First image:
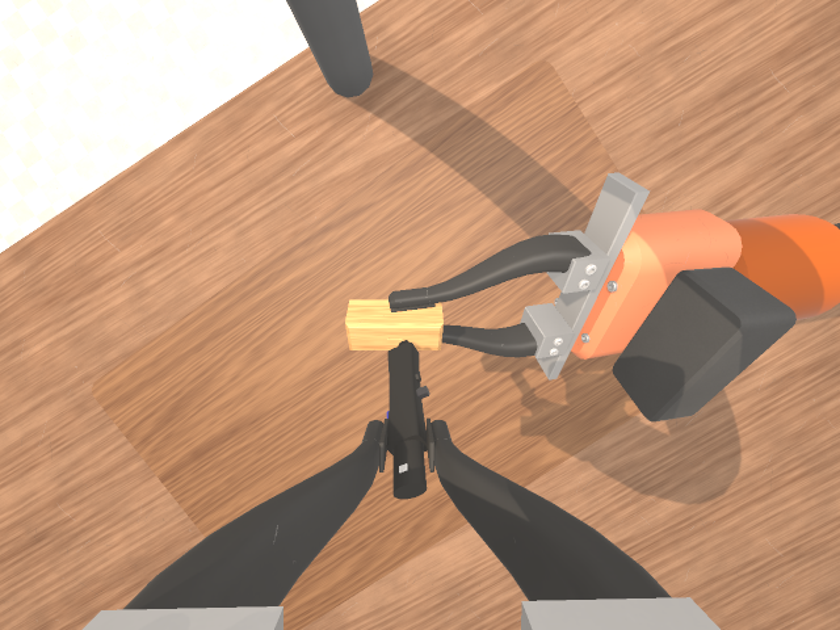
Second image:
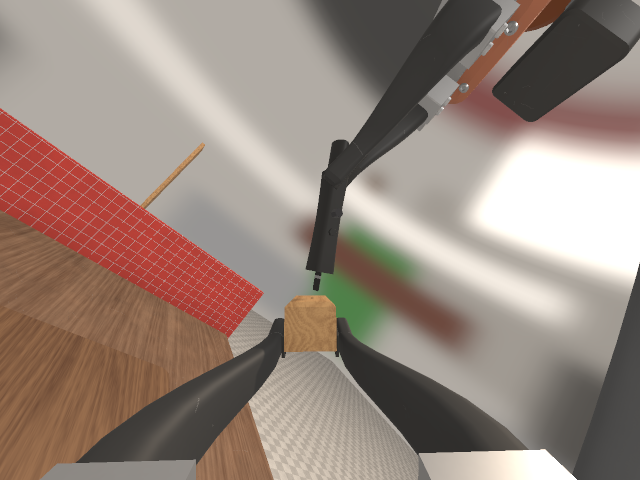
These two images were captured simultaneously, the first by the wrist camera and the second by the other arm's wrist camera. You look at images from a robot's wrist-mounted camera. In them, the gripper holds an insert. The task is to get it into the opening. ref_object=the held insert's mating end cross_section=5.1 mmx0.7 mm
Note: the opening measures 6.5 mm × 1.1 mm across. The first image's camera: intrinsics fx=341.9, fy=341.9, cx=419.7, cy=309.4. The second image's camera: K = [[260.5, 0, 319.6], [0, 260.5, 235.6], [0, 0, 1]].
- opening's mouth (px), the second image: [311, 298]
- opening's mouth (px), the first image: [394, 338]
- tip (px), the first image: [402, 341]
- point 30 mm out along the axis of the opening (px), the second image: [311, 228]
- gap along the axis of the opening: 3.1 mm
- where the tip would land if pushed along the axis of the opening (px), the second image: [316, 298]
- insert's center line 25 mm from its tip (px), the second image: [325, 231]
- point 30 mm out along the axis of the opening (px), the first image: [391, 399]
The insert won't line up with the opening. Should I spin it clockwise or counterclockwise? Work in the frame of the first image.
Spin it 27.2° clockwise.
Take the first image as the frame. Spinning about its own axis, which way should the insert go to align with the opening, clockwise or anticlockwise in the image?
It should go clockwise.
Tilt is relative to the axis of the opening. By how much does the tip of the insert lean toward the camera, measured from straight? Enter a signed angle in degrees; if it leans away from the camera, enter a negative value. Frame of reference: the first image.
-9.8°
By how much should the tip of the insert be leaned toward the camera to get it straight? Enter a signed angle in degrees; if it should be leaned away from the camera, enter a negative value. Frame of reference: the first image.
9.8°
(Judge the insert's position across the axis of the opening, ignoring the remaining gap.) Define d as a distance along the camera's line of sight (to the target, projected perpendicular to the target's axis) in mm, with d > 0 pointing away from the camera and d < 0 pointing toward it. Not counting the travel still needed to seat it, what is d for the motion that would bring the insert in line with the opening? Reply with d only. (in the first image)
1.8
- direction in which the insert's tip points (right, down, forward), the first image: [-0.07, -0.55, 0.84]
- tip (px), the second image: [316, 290]
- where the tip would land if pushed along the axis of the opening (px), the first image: [402, 336]
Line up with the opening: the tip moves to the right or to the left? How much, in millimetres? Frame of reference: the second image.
1.7 mm left
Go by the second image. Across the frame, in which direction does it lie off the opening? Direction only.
right
